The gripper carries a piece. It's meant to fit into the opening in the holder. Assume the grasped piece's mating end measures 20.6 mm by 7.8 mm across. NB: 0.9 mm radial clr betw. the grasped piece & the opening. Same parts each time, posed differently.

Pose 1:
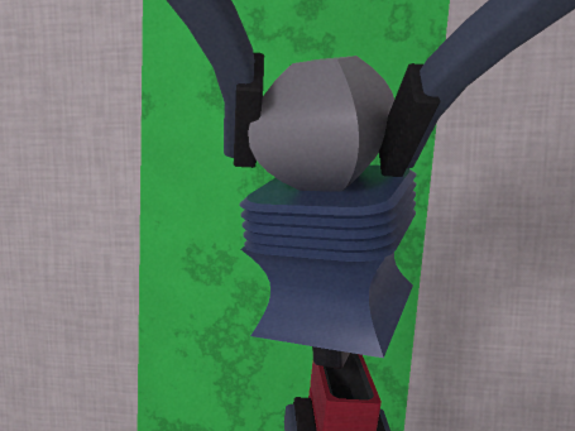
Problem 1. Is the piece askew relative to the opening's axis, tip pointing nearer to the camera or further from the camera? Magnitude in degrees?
3.9° further
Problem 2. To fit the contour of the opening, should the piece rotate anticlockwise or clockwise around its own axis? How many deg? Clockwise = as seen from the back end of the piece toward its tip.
26.4° anticlockwise
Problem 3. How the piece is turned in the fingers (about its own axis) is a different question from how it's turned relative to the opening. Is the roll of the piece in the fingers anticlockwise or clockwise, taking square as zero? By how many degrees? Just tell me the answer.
26.2° clockwise
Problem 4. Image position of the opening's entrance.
(345, 372)

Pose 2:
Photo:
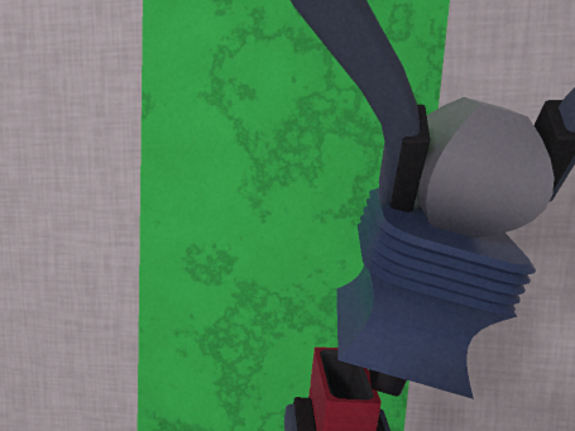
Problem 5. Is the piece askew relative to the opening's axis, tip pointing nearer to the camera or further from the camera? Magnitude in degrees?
1.7° further
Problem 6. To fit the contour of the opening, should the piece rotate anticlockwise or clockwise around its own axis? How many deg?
8.1° anticlockwise
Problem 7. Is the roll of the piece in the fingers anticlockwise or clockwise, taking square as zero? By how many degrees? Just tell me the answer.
0.8° clockwise
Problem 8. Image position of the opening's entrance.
(345, 372)

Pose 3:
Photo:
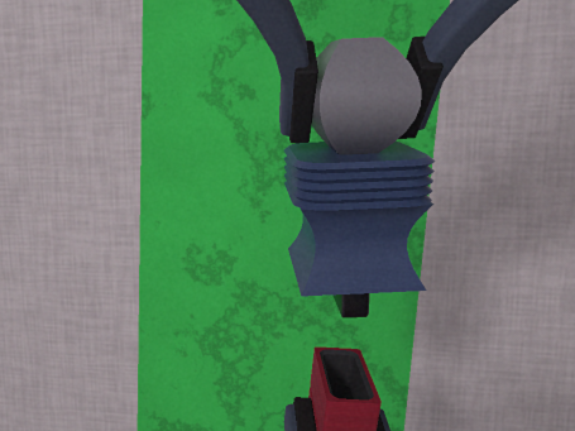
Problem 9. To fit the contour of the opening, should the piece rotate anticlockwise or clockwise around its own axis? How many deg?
0.9° clockwise
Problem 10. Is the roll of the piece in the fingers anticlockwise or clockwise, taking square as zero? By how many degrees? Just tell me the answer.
0.0°
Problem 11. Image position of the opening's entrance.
(345, 372)

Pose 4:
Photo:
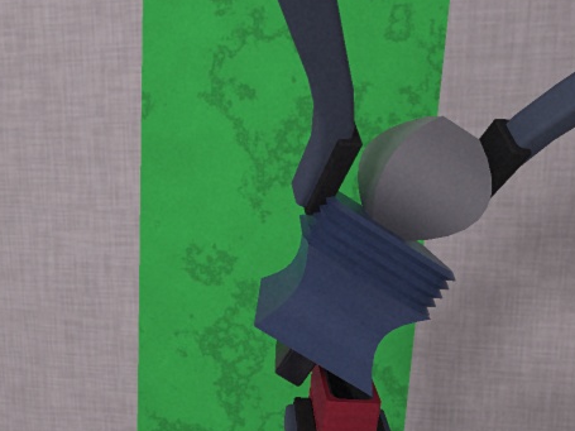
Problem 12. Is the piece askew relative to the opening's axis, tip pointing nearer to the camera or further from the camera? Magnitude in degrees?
8.5° nearer
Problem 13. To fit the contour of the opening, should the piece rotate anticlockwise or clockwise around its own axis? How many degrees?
5.8° anticlockwise
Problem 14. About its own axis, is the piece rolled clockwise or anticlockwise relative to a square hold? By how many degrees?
19.6° clockwise
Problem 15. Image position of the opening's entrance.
(345, 372)

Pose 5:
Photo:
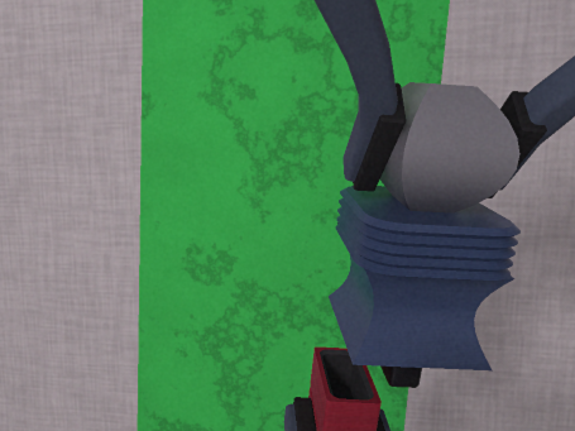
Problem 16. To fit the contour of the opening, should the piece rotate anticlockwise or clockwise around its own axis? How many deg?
0.0°
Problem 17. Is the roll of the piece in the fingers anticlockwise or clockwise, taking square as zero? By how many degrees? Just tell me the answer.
0.0°
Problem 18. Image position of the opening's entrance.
(345, 372)

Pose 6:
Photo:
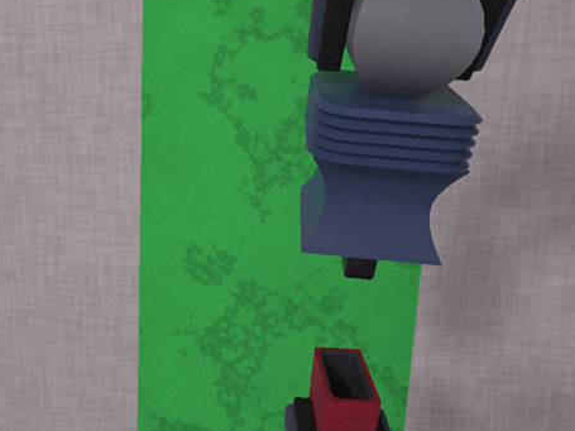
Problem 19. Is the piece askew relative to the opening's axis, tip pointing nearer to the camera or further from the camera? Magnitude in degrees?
11.0° further
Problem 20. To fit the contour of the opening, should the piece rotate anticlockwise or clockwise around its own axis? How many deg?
4.1° anticlockwise
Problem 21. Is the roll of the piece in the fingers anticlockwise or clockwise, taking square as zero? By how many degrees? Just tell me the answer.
0.1° clockwise
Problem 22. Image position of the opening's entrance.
(345, 372)

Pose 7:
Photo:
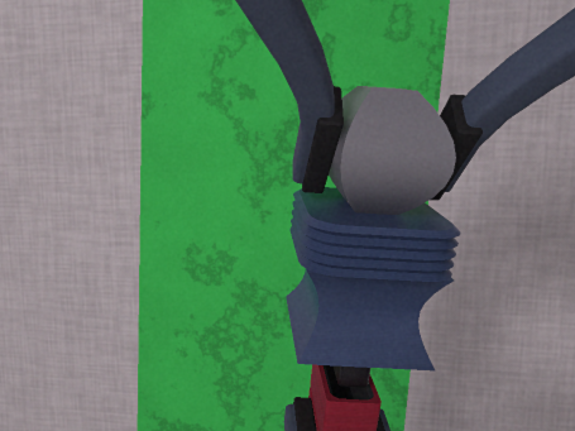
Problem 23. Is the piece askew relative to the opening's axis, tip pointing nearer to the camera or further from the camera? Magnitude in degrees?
0.0°
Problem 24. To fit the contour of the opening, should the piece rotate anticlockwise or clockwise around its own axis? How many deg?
0.0°
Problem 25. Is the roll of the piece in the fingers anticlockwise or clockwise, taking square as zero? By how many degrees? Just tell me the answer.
0.0°
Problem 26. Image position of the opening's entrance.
(345, 372)

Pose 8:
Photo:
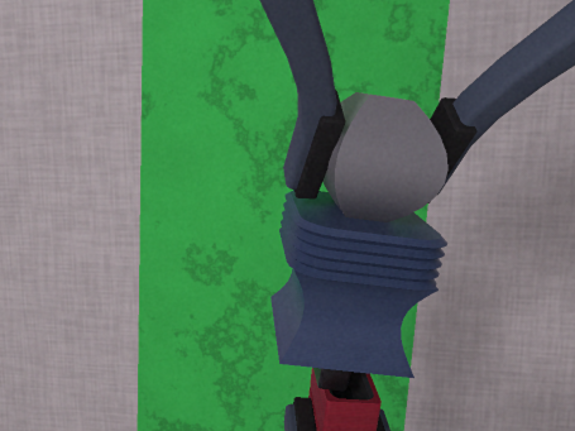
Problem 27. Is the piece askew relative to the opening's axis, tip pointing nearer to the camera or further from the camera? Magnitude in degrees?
1.1° nearer
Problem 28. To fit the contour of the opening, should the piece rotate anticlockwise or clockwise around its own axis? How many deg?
0.6° clockwise
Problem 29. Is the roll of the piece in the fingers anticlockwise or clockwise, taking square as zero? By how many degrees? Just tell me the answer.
7.6° clockwise
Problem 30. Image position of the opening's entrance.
(345, 372)
